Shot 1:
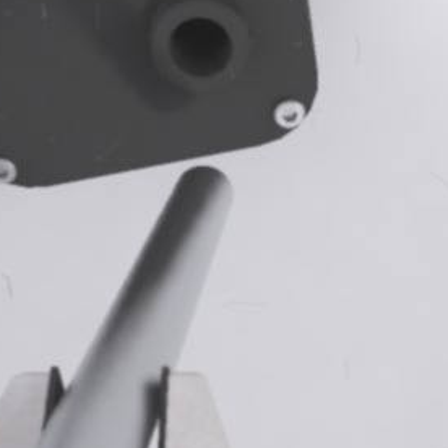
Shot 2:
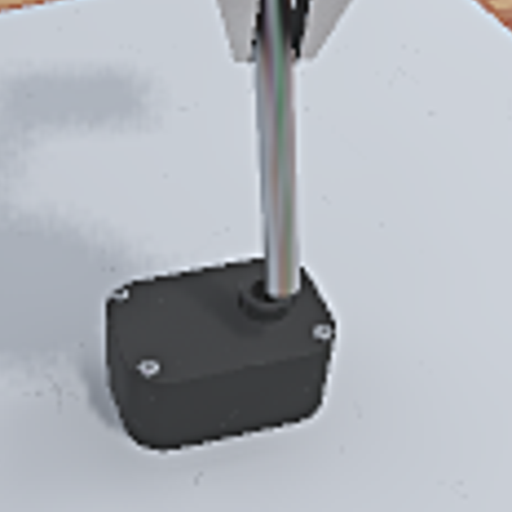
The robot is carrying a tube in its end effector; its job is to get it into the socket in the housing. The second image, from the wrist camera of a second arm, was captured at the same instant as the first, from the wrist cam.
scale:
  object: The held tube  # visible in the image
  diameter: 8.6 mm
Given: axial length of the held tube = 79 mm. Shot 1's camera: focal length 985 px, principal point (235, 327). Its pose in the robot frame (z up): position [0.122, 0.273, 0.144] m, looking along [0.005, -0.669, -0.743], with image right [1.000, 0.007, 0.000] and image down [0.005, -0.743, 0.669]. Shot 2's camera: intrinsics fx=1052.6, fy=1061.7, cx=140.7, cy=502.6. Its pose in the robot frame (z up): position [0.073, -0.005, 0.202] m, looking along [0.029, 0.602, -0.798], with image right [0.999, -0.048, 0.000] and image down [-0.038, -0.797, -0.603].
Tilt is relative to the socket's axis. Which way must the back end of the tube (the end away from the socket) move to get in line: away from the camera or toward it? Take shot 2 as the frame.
Toward it

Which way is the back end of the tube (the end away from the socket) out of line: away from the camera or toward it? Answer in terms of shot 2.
Away from the camera

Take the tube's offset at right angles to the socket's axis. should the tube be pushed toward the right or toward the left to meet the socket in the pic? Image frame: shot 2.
toward the left

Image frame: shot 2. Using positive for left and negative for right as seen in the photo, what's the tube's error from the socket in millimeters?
-4 mm

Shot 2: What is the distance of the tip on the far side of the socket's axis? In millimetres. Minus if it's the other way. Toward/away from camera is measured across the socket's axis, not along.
-15

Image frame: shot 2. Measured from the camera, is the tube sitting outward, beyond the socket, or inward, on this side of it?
Inward

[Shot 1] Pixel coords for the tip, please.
(204, 194)

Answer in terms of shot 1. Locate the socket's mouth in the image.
(199, 48)

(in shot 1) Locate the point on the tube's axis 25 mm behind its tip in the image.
(176, 257)

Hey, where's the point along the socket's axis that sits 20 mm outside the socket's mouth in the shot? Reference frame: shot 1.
(195, 119)

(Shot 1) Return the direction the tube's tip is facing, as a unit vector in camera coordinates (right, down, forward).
[0.11, -0.43, 0.90]

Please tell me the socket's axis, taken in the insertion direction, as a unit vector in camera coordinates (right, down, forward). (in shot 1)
[0.00, -0.67, 0.74]

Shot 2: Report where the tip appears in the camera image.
(283, 287)

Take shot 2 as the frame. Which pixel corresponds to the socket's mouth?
(267, 289)

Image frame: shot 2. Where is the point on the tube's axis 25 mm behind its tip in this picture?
(278, 189)

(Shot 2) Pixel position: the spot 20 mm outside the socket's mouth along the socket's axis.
(274, 228)

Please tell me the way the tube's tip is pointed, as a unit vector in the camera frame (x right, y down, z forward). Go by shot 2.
[0.12, 0.79, 0.60]

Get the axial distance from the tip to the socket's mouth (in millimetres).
14 mm

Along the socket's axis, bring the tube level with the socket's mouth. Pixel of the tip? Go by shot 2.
(277, 330)

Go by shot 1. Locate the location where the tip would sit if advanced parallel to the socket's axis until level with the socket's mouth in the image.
(206, 142)

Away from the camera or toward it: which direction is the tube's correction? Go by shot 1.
Toward the camera.

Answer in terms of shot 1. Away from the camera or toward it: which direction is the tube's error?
Away from the camera.
